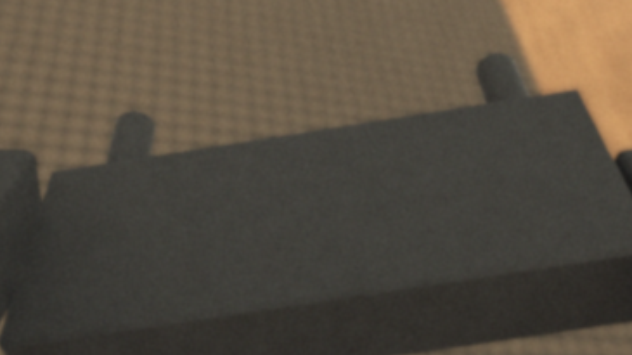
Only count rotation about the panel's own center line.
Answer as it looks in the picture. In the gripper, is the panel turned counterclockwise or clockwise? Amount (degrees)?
9 deg counterclockwise

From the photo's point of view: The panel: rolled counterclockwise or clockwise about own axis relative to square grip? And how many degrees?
9 deg counterclockwise

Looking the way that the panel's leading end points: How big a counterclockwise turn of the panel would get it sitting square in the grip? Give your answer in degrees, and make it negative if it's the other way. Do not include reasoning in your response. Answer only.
-9

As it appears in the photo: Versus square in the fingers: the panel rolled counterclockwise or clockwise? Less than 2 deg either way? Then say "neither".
counterclockwise
